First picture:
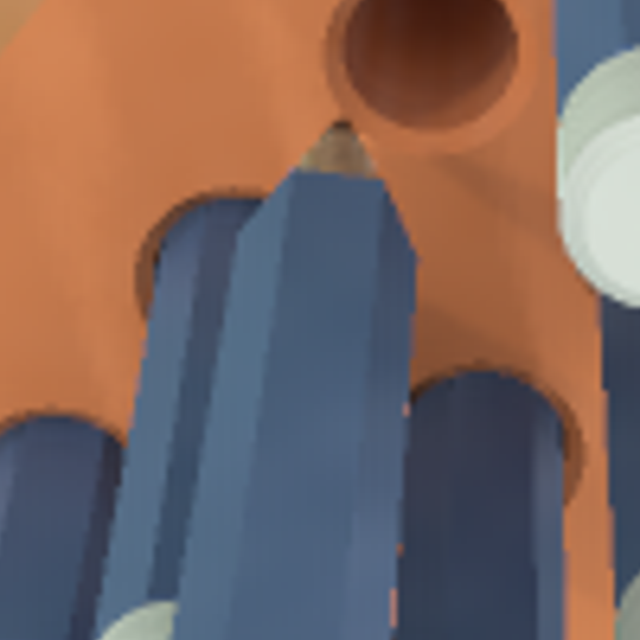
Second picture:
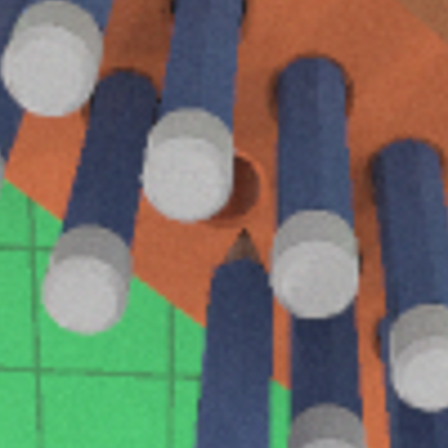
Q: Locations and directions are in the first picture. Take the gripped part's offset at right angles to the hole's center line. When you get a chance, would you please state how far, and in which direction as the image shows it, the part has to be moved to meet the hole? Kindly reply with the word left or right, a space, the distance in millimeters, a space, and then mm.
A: right 4 mm
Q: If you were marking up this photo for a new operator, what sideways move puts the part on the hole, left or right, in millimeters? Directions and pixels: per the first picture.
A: Right, 4 mm
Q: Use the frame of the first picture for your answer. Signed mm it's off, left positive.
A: 4 mm
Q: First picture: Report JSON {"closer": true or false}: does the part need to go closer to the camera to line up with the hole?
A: {"closer": true}
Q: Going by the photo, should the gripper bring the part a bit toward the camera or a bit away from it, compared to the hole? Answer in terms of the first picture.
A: A bit toward the camera, 3 mm.
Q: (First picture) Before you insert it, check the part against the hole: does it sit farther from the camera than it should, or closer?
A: Farther
